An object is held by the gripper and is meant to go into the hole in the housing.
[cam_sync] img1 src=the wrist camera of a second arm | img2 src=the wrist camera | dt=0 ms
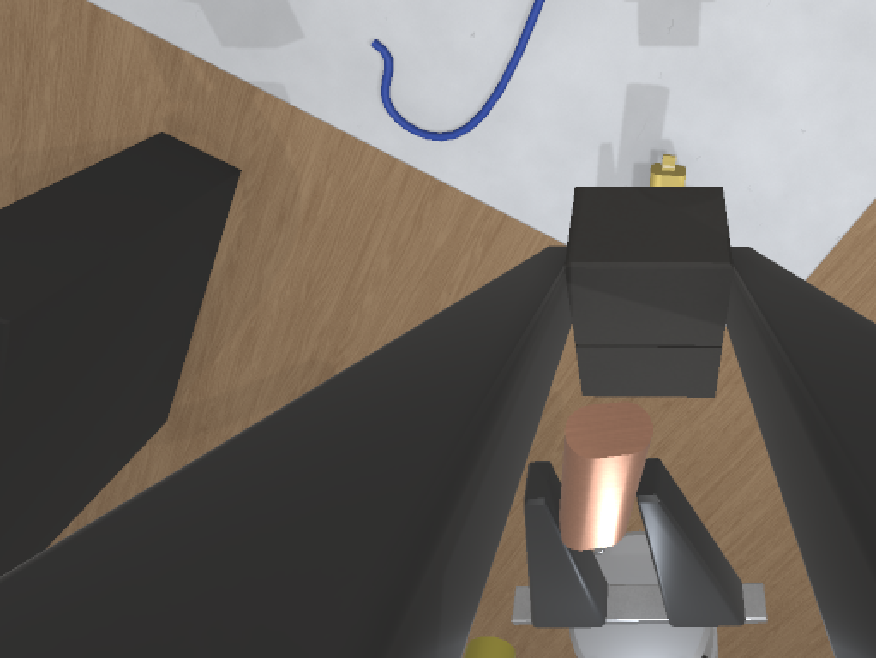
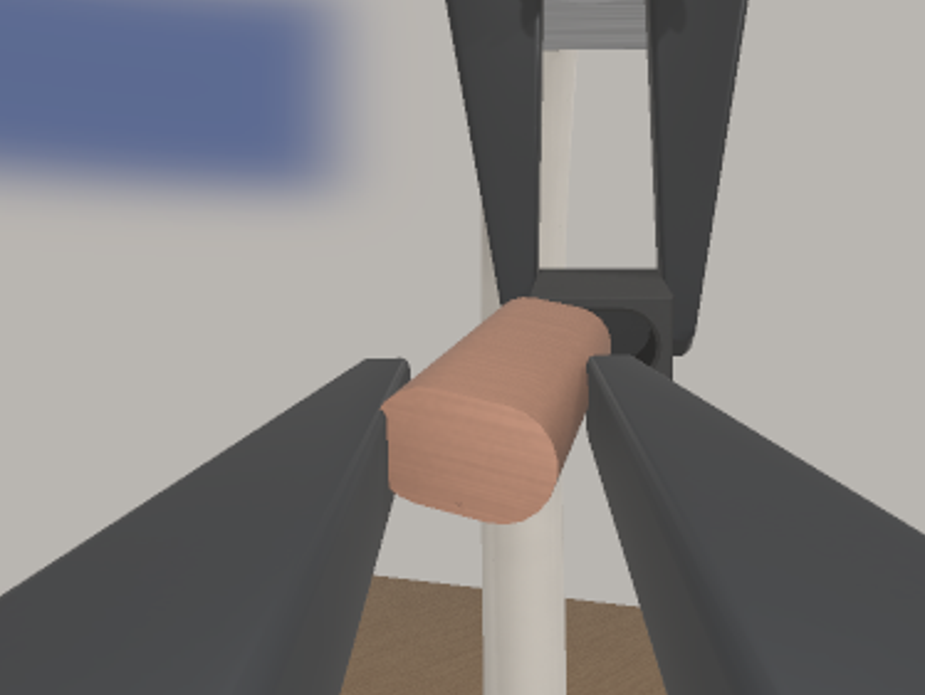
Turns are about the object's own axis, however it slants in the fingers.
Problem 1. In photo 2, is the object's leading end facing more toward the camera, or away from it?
Away
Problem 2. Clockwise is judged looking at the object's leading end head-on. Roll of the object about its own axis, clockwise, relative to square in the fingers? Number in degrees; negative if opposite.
-10.8
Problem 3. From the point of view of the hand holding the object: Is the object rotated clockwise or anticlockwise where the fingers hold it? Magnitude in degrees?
10.8° clockwise
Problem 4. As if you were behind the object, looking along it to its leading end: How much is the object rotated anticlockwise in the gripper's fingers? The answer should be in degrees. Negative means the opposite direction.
-10.8
